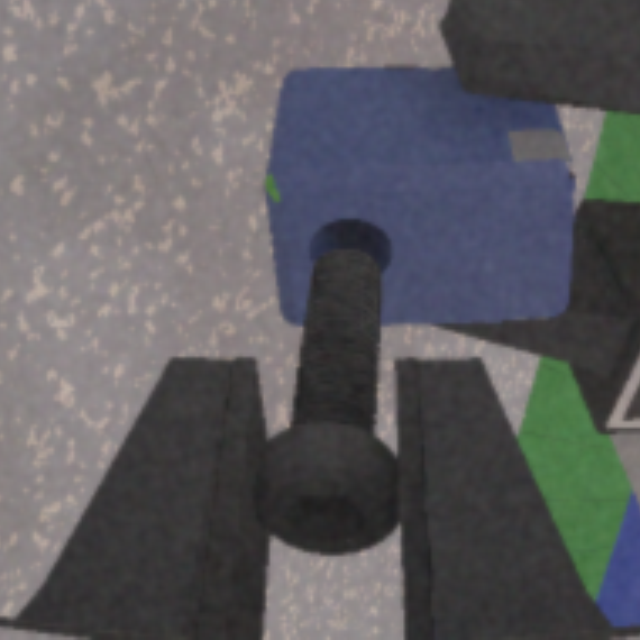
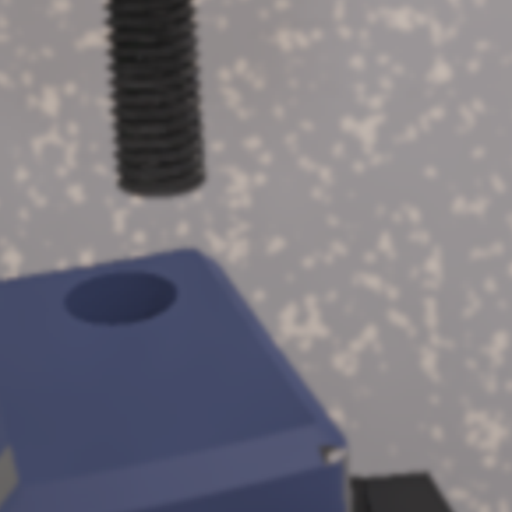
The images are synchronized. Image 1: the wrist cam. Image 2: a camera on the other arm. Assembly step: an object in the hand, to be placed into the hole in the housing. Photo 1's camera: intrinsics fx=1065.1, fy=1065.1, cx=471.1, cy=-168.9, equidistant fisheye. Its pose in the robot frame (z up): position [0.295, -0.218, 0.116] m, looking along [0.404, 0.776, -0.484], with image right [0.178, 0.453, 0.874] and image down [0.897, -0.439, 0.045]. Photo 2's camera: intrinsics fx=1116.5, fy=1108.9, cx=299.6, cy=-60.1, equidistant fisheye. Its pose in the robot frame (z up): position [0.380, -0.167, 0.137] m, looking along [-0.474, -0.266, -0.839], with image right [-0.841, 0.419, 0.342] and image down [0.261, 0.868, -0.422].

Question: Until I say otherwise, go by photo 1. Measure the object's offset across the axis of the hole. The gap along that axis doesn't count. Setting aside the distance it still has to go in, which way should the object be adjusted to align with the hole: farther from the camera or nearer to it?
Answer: Farther
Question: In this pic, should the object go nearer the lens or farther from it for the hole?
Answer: Farther
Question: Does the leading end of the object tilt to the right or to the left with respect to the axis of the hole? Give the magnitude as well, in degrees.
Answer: 2° right
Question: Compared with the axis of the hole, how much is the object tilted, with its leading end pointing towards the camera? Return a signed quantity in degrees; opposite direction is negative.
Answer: -2
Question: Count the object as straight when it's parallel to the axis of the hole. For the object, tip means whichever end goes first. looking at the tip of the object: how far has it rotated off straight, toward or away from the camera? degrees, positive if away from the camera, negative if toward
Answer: +2°
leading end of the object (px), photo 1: (346, 275)
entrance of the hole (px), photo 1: (350, 251)
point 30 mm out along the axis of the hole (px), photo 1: (344, 514)
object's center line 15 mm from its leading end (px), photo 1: (335, 400)
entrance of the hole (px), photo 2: (120, 297)
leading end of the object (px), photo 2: (161, 183)
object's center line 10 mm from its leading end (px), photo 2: (151, 31)
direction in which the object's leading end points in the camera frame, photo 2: [0.03, 0.99, 0.13]
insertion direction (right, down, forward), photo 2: [0.05, 0.98, 0.17]
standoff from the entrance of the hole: 7.6 mm
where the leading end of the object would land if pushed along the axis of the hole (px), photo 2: (172, 287)
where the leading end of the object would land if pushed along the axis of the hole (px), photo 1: (348, 220)
